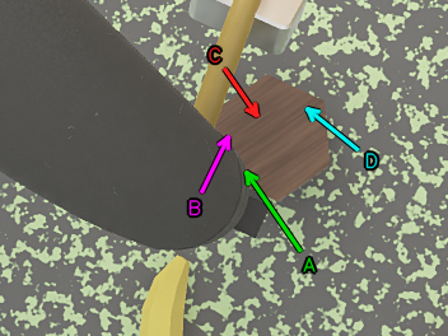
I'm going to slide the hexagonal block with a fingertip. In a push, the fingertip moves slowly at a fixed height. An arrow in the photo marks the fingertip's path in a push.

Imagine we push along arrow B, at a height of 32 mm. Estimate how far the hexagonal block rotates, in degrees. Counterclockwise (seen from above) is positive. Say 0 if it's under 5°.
-24

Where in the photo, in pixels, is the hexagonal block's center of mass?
(273, 139)

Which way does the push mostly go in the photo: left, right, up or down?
up

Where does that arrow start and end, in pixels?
From (201, 191) to (228, 137)
